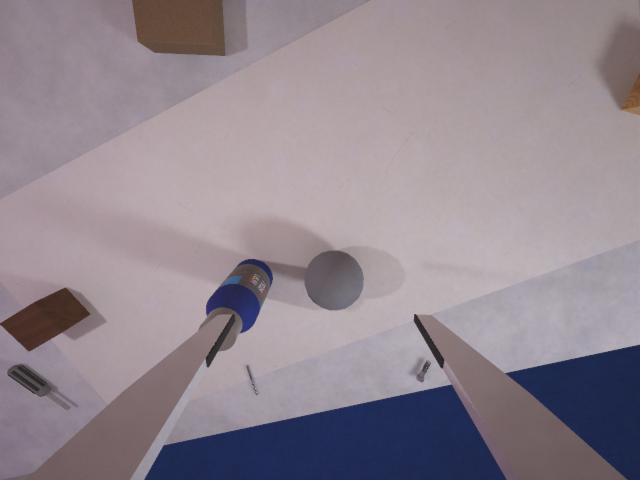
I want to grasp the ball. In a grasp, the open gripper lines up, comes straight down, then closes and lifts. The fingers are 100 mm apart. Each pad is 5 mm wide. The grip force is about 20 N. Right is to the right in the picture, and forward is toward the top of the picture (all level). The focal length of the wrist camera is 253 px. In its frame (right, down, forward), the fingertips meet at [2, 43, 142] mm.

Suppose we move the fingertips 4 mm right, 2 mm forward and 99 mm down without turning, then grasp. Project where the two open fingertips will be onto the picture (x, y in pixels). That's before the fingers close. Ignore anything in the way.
[274, 254] and [381, 254]

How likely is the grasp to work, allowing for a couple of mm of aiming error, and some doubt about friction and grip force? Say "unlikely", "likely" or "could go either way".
unlikely
